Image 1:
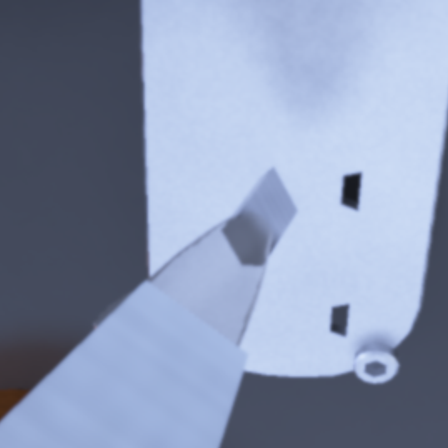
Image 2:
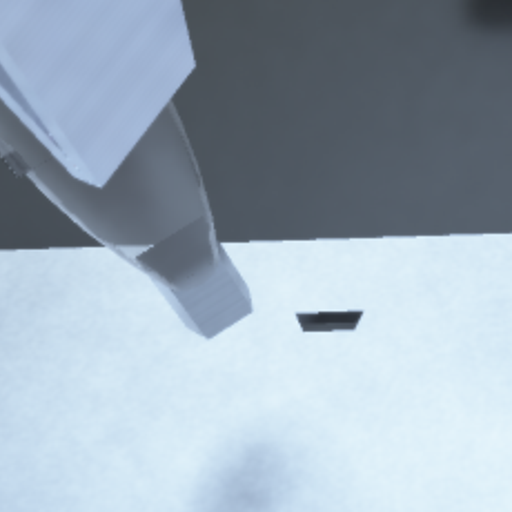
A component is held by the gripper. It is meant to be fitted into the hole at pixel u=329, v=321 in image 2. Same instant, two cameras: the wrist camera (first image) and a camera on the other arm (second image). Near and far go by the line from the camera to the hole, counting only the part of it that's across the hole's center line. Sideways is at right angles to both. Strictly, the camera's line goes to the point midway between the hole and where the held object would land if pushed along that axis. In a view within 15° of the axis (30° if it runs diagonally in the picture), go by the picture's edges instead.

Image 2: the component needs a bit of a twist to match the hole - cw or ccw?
cw

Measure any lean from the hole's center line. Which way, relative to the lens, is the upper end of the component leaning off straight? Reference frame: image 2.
Toward the lens

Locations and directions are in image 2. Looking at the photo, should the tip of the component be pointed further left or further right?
It should be pointed further left.

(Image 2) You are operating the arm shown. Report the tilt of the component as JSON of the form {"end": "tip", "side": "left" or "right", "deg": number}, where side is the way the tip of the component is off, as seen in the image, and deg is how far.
{"end": "tip", "side": "right", "deg": 9}

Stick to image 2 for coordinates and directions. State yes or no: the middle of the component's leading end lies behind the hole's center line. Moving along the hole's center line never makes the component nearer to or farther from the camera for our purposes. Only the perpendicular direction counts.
No

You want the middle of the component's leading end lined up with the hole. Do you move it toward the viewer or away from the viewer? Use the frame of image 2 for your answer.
Away

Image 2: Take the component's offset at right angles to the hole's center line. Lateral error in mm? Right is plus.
-9 mm

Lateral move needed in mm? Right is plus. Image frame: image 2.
9 mm

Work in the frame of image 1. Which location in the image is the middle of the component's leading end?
(278, 190)

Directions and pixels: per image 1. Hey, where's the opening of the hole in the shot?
(351, 190)

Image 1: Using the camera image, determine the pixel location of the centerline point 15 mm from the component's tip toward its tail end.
(231, 258)

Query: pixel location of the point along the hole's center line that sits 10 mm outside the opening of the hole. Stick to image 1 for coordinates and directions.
(340, 239)

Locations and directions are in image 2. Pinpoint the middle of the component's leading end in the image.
(225, 317)

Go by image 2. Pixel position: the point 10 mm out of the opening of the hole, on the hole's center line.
(313, 255)

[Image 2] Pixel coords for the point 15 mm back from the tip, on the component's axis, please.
(163, 228)

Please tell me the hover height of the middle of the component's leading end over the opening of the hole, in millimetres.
11 mm

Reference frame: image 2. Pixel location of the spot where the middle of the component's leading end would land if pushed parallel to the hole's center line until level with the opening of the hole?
(248, 387)

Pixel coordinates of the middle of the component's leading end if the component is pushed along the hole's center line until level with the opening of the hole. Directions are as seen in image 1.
(293, 140)
